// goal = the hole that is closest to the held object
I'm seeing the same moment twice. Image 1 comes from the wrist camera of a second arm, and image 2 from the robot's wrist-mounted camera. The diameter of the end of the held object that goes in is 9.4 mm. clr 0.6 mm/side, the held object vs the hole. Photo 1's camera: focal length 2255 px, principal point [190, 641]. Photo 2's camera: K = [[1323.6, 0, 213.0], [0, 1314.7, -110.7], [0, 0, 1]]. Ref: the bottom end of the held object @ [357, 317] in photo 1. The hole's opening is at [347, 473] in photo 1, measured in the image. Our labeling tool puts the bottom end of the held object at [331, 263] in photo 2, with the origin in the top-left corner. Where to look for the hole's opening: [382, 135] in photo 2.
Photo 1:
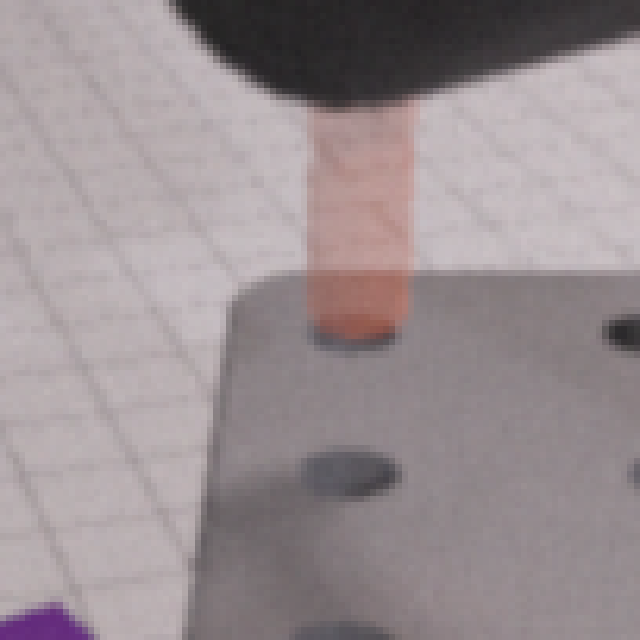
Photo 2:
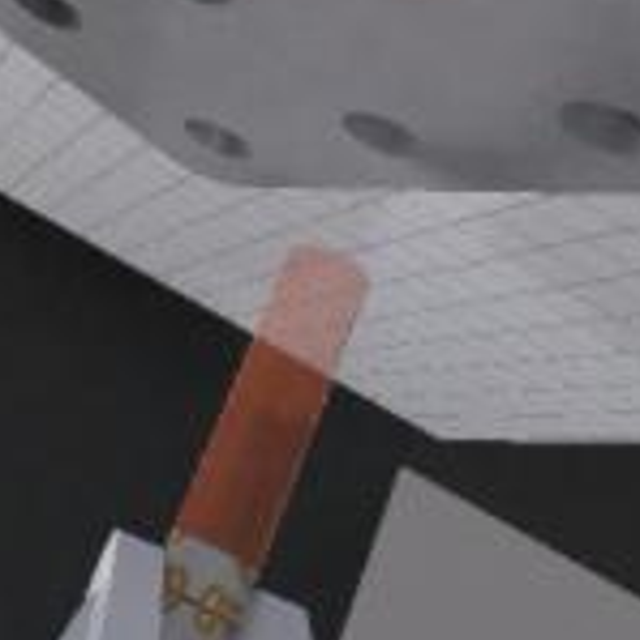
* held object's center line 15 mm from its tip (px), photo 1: [361, 166]
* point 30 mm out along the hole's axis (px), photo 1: [350, 183]
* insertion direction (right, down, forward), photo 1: [0.03, 0.84, 0.54]
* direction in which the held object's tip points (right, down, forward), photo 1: [0.02, 0.83, 0.56]
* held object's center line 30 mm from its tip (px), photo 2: [224, 529]
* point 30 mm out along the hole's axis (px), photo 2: [286, 372]
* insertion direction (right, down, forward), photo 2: [0.41, -0.78, 0.48]
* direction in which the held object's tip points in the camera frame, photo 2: [0.41, -0.77, 0.50]
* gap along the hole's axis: 17.2 mm
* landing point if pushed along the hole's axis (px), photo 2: [385, 132]
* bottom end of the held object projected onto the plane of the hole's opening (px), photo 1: [354, 479]
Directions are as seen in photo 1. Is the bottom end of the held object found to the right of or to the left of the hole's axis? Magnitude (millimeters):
right, 0.8 mm
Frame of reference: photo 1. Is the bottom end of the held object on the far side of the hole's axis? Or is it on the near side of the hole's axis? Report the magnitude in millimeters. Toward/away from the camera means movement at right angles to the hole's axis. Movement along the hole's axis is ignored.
near side, 1.1 mm
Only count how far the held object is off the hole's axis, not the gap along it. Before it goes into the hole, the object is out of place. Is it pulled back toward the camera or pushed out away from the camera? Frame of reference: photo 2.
Pulled back
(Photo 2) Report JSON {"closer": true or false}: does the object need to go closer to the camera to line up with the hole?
{"closer": false}
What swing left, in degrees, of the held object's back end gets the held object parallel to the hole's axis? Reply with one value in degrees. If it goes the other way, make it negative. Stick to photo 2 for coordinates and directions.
0
